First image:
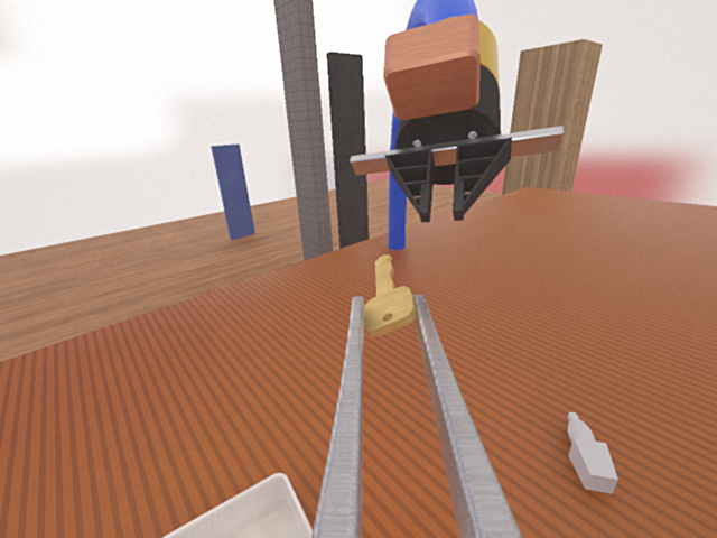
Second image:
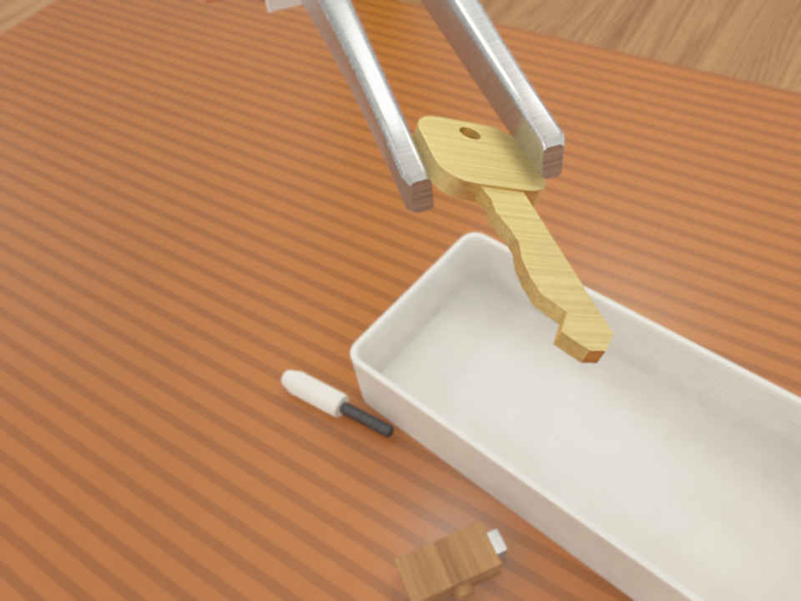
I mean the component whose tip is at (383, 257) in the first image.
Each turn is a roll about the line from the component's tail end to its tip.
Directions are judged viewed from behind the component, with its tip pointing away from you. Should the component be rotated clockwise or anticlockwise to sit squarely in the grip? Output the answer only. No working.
Clockwise
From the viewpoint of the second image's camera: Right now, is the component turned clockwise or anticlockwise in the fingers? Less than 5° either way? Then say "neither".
Clockwise
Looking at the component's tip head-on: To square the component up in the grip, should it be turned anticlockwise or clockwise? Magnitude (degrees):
25.8° anticlockwise
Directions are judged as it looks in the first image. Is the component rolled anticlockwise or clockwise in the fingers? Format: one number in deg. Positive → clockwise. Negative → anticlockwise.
-25.8
